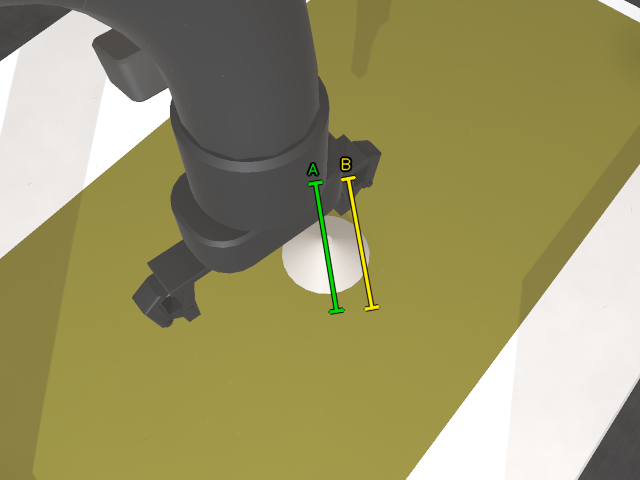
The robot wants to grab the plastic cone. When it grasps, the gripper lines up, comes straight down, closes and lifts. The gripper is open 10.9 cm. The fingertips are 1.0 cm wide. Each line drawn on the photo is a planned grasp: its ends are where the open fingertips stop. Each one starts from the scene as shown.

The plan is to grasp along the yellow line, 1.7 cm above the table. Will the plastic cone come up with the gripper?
No

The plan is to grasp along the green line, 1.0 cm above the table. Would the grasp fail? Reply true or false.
true

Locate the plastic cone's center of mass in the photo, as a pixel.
(325, 249)
